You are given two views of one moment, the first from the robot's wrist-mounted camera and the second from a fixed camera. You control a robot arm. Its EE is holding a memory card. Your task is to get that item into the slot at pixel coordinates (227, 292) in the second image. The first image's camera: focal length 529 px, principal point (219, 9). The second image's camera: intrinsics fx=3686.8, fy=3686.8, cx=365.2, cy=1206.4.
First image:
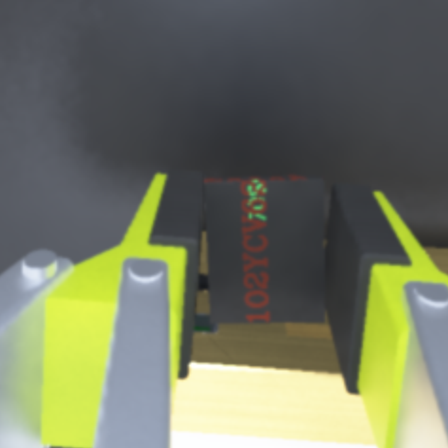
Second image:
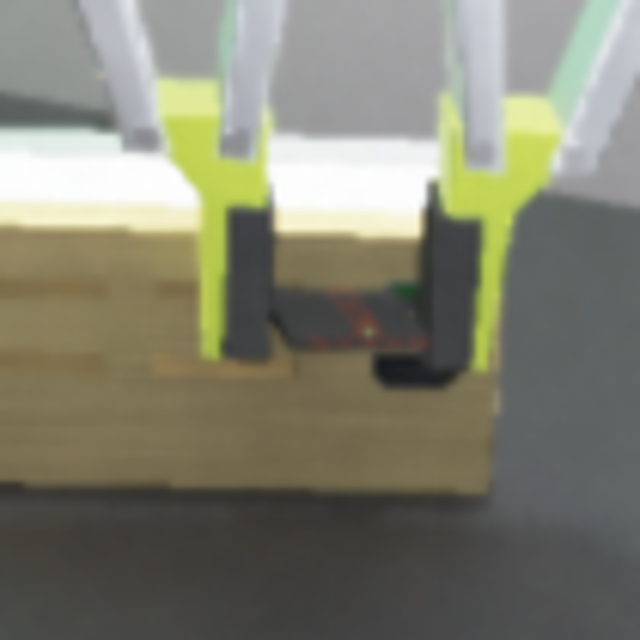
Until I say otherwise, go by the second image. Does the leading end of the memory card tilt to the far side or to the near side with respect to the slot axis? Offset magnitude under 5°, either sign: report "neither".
neither
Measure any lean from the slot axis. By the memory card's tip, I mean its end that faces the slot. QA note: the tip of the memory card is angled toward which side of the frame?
Left
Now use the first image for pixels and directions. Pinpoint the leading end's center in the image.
(267, 320)
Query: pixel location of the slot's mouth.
(345, 333)
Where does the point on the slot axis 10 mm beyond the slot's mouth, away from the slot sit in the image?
(350, 290)
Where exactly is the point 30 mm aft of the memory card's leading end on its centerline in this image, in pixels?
(263, 187)
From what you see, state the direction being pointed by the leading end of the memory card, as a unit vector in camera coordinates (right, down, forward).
[0.04, 0.99, 0.17]
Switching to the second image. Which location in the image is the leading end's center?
(326, 294)
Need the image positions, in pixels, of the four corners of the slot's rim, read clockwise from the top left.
(154, 280), (300, 283), (300, 304), (154, 301)
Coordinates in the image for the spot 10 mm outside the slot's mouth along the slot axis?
(229, 309)
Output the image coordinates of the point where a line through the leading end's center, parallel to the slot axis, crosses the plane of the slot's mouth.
(325, 290)
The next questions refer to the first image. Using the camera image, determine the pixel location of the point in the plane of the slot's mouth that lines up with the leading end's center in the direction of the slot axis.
(266, 330)
